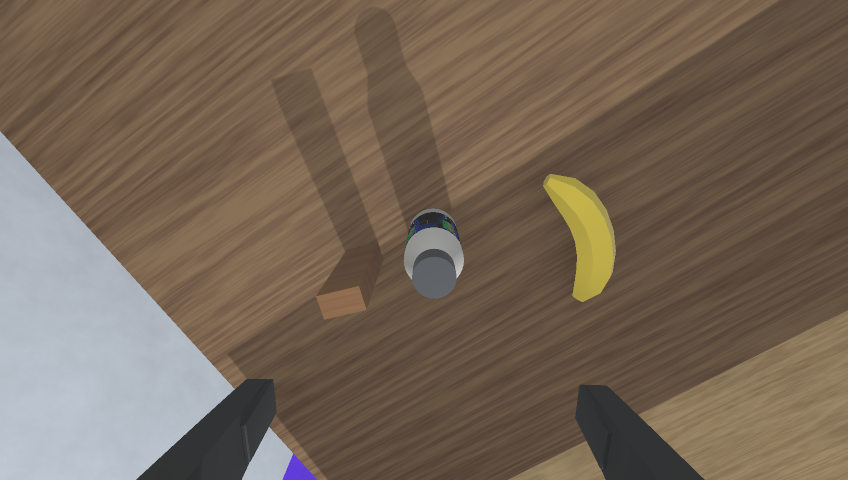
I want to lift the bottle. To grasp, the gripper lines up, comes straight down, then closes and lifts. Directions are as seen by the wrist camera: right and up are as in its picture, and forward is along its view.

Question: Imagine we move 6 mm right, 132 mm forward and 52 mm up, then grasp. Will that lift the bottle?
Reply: No.

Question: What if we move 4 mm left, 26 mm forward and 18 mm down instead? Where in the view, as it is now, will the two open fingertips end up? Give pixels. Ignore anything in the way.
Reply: (288, 416) and (539, 421)

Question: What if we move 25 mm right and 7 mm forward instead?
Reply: (355, 387) and (642, 393)

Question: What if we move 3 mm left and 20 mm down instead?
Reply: (265, 457) and (567, 463)

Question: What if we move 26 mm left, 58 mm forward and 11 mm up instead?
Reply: (266, 324) and (474, 327)
